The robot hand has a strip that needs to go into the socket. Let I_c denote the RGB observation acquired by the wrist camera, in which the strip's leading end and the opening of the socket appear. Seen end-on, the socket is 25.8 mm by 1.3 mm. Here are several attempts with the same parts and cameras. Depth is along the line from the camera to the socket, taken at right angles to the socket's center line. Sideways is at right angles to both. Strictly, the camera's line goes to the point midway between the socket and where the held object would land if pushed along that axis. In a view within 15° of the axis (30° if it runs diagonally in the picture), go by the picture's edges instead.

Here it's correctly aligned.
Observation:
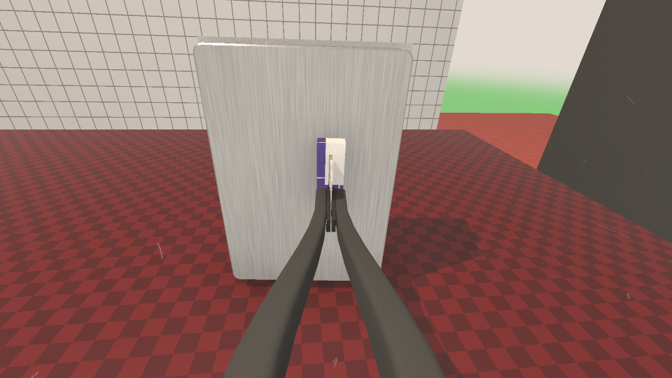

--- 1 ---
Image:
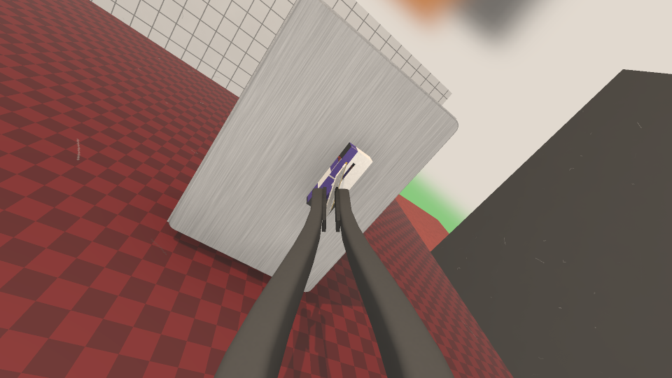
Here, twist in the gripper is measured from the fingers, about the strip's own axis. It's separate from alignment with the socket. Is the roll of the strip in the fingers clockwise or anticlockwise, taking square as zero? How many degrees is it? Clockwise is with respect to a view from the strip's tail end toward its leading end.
clockwise, 16°
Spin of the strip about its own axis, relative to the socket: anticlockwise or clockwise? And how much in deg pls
anticlockwise, 20°
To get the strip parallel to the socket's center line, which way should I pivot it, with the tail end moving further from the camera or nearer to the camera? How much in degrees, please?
further, 12°
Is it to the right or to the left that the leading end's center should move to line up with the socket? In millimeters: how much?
right, 0.1 mm
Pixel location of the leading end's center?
(338, 185)
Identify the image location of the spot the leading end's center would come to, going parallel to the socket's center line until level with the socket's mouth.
(338, 183)
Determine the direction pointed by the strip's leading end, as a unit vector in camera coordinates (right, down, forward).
[0.21, -0.28, 0.94]

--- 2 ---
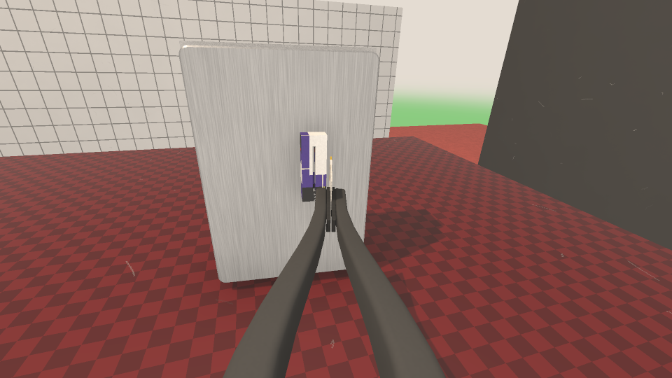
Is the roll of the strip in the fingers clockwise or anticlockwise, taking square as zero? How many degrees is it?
0°
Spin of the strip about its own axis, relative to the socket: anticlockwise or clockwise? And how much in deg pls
0°
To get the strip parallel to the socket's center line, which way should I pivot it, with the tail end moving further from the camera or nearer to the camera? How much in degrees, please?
0°
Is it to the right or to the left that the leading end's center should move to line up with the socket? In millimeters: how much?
left, 5.5 mm
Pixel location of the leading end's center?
(330, 180)
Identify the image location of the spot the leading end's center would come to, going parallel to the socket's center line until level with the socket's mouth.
(325, 169)
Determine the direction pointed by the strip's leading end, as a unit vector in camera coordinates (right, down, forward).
[-0.01, -0.46, 0.89]

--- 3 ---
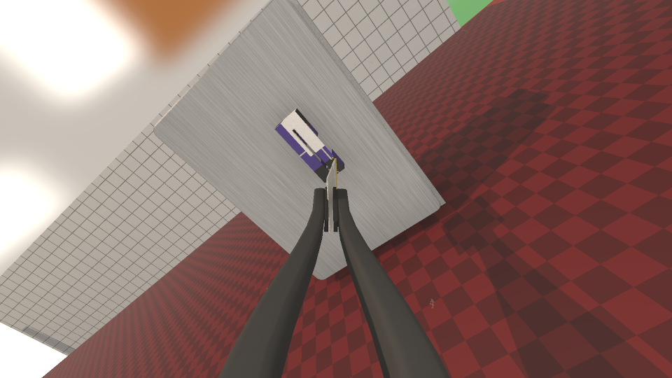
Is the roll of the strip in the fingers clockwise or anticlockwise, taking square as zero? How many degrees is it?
anticlockwise, 4°
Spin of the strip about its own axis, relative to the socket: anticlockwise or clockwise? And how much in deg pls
clockwise, 37°
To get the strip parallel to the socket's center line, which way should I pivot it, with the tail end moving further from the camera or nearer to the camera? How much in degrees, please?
further, 3°
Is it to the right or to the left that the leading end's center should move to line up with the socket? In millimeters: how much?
left, 14.0 mm
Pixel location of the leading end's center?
(336, 182)
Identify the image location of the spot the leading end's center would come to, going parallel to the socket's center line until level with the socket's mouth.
(336, 175)
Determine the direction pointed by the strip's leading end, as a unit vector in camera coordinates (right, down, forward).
[0.14, -0.39, 0.91]

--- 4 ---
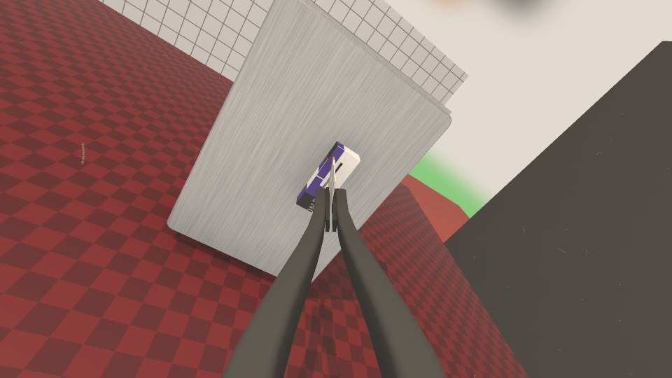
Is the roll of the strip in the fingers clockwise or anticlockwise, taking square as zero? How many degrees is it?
clockwise, 7°
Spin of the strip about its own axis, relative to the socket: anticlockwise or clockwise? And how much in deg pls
anticlockwise, 25°
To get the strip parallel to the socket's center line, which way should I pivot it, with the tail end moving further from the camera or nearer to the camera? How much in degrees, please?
0°
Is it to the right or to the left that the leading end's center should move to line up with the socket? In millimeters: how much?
left, 1.4 mm
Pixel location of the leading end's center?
(329, 180)
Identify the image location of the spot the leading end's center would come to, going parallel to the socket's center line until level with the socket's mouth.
(329, 180)
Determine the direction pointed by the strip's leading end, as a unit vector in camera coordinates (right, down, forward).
[-0.01, -0.46, 0.89]

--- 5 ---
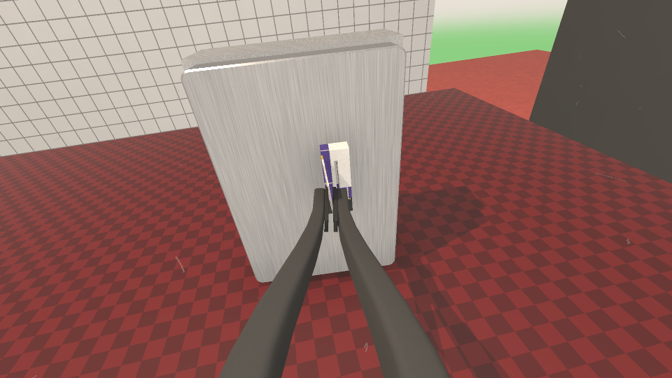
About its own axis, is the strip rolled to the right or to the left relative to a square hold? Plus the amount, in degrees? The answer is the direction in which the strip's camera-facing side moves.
left, 11°
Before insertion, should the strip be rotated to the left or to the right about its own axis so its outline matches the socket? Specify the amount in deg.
right, 4°
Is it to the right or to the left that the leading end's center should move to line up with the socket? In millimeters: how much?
right, 5.4 mm
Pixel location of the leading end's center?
(325, 177)
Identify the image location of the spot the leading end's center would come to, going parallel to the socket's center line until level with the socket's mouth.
(325, 176)
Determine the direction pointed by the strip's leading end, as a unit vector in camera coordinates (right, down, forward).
[-0.13, -0.54, 0.83]

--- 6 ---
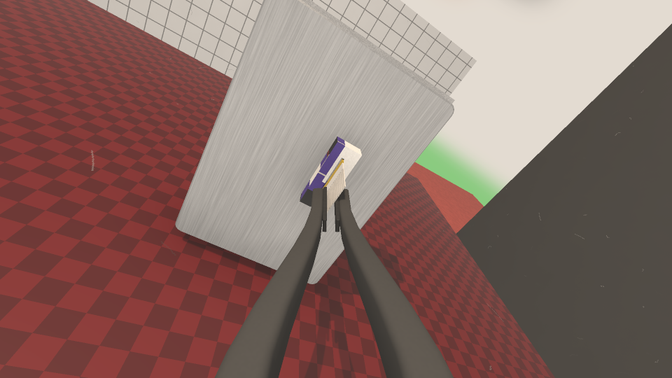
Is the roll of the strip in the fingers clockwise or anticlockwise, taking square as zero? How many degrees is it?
clockwise, 29°
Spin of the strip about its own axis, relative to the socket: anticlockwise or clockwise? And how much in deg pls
0°
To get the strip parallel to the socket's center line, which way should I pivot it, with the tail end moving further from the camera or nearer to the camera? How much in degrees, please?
0°
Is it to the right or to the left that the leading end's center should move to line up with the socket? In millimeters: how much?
0.0 mm
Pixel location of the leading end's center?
(329, 179)
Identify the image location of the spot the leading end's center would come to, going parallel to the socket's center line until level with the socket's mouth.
(329, 179)
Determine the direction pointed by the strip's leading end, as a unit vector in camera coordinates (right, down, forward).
[0.00, -0.48, 0.88]
